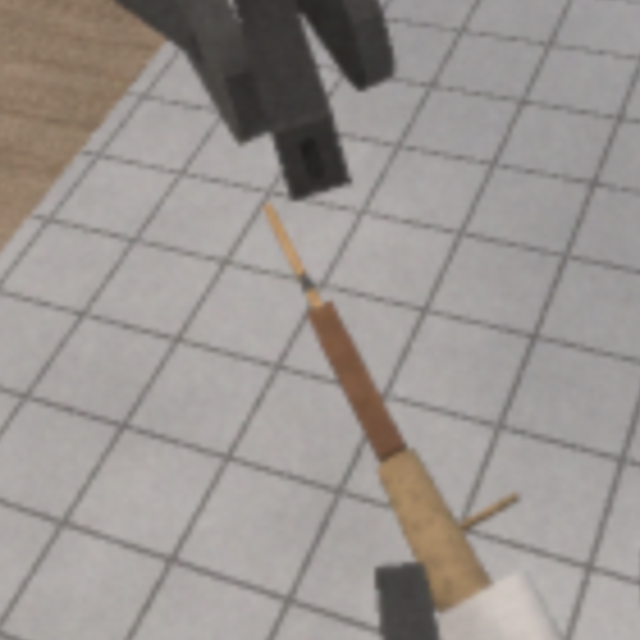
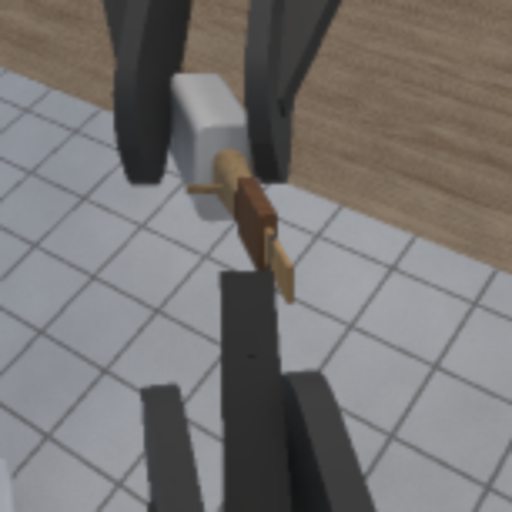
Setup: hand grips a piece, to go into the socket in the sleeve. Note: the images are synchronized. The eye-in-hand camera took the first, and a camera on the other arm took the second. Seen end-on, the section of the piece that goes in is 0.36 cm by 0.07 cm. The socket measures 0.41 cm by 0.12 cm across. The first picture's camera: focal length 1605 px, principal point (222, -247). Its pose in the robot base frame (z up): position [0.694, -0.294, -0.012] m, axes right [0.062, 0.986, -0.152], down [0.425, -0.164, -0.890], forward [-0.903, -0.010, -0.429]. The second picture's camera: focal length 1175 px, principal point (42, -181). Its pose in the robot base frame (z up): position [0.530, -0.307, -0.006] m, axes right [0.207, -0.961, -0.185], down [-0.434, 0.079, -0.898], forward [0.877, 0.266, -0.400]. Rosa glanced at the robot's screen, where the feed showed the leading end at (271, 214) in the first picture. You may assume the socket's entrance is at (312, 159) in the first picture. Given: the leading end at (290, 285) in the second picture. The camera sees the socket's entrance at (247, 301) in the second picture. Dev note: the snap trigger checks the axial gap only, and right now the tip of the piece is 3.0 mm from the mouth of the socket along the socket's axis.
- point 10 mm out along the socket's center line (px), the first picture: (344, 264)
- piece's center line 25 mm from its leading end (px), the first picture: (449, 566)
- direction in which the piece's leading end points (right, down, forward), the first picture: [-0.40, -0.64, 0.66]
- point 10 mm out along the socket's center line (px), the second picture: (244, 222)
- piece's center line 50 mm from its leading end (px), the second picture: (196, 115)
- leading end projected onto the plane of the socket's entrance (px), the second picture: (292, 311)
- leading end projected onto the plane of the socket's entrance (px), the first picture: (263, 184)

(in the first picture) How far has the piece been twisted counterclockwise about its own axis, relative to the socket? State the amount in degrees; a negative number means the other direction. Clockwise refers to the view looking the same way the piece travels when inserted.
+4

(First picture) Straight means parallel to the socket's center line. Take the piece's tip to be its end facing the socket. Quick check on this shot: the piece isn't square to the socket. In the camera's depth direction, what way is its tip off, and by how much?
Toward the camera, 19°

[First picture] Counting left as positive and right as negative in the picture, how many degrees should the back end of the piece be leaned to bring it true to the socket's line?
11°

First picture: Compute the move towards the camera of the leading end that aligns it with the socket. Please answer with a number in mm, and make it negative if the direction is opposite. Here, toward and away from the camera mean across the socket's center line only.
+0.9

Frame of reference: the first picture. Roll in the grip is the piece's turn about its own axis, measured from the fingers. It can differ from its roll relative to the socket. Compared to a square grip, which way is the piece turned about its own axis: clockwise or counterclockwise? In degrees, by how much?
counterclockwise, 8°

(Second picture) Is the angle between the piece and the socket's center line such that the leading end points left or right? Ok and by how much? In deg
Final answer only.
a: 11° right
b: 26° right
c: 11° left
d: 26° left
a

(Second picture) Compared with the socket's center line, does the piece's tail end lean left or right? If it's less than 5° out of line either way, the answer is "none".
left
